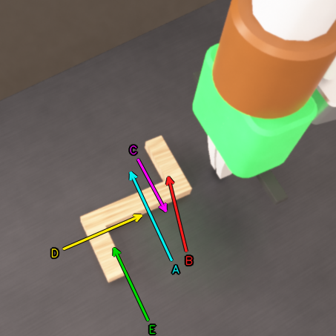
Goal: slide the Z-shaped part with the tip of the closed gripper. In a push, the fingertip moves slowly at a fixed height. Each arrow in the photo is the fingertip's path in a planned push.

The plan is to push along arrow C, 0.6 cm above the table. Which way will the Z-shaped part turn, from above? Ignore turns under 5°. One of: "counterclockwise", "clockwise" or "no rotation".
clockwise
